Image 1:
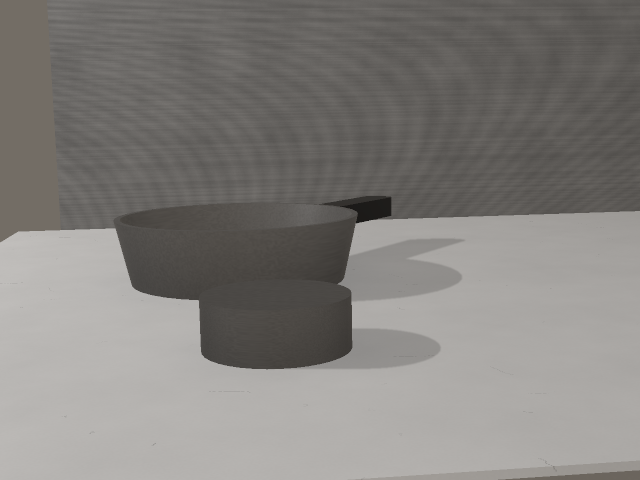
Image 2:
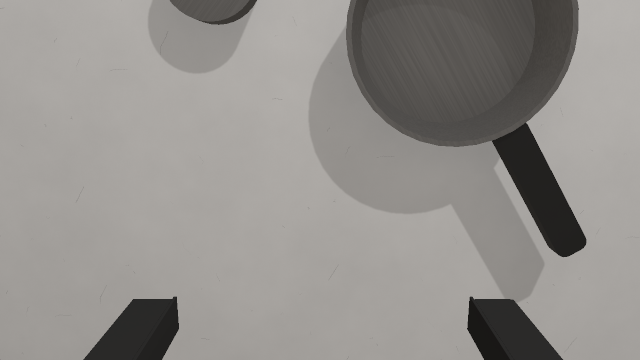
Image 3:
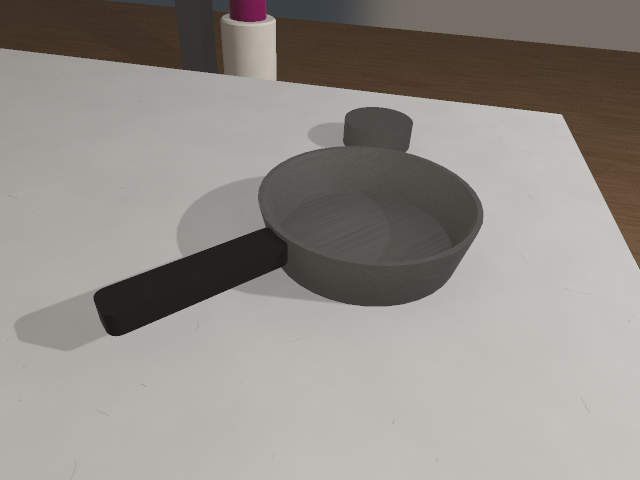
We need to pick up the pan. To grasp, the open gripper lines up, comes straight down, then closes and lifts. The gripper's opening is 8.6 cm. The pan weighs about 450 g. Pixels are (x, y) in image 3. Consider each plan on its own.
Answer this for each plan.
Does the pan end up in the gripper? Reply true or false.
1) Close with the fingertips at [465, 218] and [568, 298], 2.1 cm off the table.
false
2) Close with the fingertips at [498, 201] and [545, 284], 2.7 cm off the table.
false
